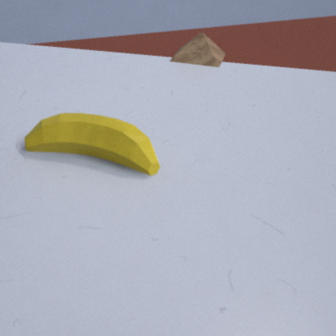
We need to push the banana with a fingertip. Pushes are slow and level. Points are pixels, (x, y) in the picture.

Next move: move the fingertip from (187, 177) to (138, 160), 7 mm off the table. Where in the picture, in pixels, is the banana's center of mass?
(93, 138)

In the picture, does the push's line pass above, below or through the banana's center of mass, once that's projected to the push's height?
Through it

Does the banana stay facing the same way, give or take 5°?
Yes.
